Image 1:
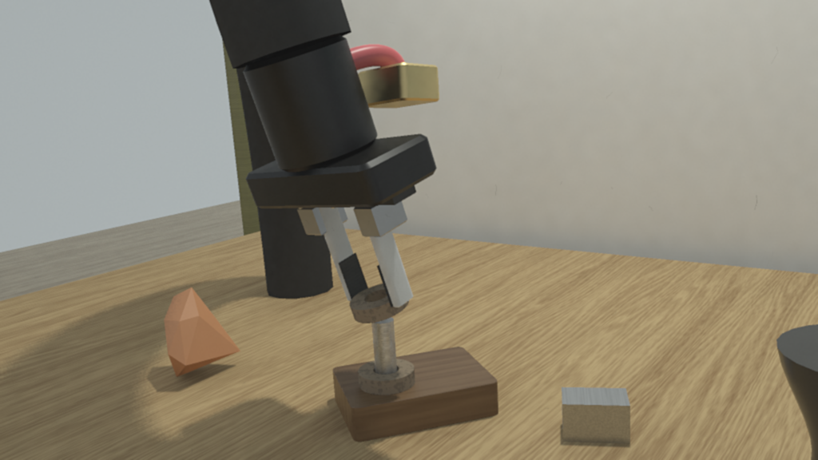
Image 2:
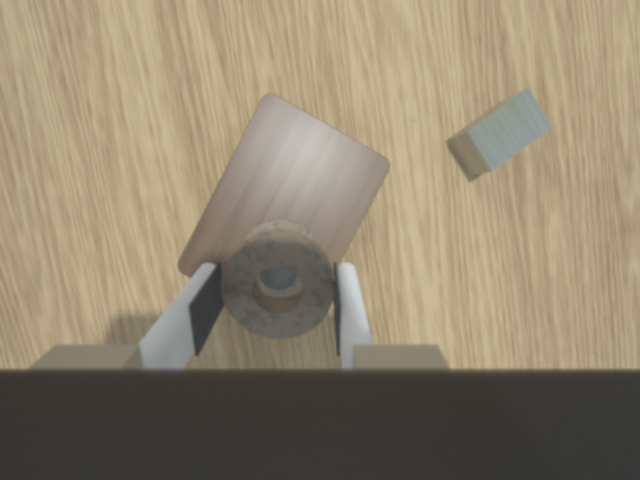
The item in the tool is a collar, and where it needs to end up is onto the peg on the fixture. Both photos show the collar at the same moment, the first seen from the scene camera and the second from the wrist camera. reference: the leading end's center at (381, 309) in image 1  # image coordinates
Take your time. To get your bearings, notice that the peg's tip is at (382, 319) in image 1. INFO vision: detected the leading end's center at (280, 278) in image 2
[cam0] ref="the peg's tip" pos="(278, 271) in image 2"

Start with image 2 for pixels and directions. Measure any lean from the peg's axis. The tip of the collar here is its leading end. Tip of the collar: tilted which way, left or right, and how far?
5.1° to the right
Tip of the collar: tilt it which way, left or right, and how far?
5.1° to the left
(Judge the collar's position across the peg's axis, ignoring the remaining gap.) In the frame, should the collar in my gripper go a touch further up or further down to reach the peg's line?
up
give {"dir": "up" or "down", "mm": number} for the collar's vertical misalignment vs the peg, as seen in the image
{"dir": "down", "mm": 1.0}
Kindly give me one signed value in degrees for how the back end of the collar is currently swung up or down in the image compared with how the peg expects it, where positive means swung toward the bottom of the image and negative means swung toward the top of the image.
+13.9°
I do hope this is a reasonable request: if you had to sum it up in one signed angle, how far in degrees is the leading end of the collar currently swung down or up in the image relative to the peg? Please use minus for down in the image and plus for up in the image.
+13.9°
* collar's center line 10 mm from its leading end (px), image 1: (376, 295)
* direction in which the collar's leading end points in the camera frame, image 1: [0.29, 0.91, 0.29]
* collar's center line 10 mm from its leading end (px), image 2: (277, 290)
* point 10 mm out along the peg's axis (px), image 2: (277, 276)
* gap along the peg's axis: 8.1 mm
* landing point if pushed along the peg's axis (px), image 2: (280, 274)
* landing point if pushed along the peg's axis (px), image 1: (382, 320)
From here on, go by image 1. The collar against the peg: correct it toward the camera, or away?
away
